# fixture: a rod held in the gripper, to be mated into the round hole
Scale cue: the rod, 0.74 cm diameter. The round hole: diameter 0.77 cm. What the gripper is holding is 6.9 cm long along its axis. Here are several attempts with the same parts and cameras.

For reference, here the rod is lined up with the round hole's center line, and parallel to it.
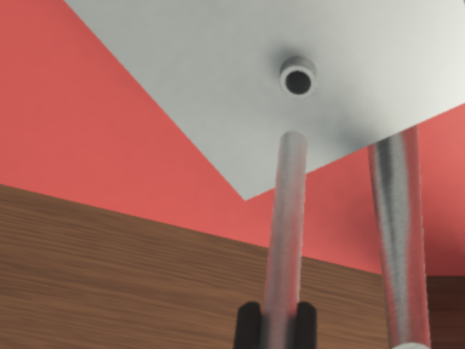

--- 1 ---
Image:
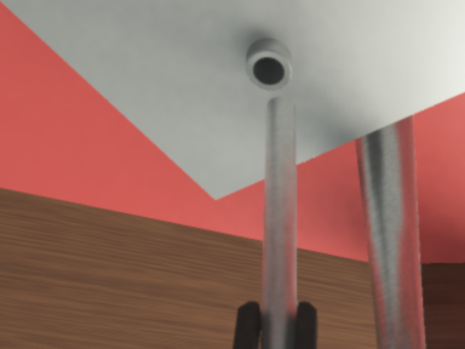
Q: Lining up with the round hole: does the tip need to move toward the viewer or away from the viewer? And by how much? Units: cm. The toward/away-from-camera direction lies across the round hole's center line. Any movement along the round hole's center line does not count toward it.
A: 0.61 cm toward
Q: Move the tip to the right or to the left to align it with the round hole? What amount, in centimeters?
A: 0.36 cm left
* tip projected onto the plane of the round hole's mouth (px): (281, 94)
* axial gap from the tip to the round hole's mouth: 0.51 cm

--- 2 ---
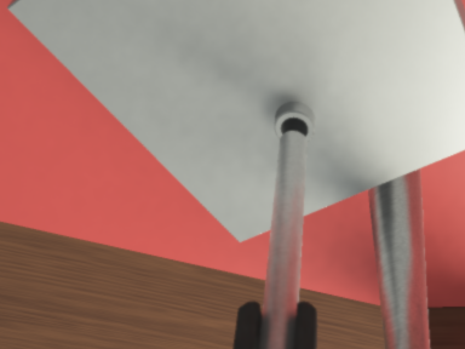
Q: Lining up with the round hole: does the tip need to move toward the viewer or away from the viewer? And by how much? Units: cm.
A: 0.22 cm away
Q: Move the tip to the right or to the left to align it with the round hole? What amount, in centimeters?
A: 0.00 cm
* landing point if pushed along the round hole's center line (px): (295, 122)
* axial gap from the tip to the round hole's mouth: 0.89 cm
